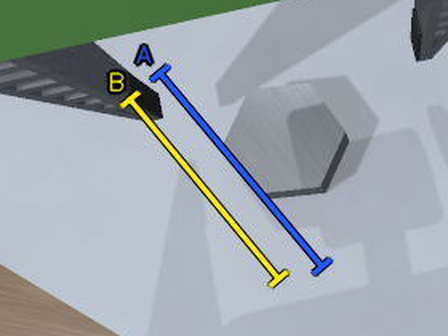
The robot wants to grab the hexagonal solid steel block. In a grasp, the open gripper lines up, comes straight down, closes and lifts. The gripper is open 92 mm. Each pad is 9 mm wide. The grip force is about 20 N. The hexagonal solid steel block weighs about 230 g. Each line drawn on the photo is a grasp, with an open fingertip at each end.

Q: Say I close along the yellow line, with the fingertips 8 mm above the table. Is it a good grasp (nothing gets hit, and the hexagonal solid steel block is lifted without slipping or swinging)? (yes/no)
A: no
